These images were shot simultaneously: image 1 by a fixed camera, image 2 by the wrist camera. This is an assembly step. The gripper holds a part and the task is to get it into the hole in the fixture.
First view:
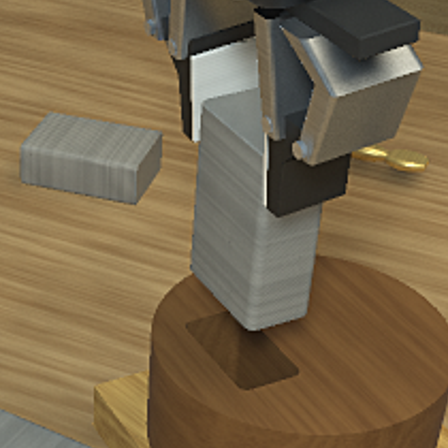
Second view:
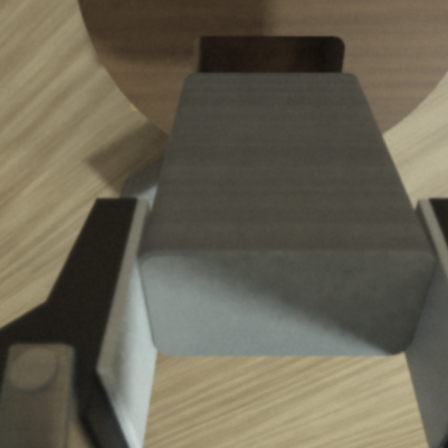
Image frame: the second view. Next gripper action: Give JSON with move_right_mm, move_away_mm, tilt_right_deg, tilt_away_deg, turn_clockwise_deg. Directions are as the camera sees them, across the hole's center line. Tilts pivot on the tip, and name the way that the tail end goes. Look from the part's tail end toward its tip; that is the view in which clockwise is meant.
{"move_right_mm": 0.0, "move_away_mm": 0.0, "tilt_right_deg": 0, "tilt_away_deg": 0, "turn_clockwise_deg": 0}
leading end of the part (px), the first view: (246, 291)
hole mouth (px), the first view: (240, 348)
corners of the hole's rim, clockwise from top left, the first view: (181, 323), (239, 307), (303, 373), (242, 392)
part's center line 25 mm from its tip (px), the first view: (254, 223)
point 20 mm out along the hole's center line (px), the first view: (246, 298)
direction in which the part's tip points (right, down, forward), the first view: [0.03, 0.76, 0.64]
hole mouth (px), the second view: (267, 78)
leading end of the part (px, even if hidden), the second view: (270, 116)
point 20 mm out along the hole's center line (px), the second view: (270, 111)
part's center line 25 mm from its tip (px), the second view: (274, 175)
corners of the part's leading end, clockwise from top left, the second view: (185, 74), (357, 74), (346, 155), (192, 155)
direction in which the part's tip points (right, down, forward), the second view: [0.00, -0.63, 0.78]
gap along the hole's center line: 22.8 mm
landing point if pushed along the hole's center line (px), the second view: (267, 78)
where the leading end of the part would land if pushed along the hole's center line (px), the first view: (240, 348)
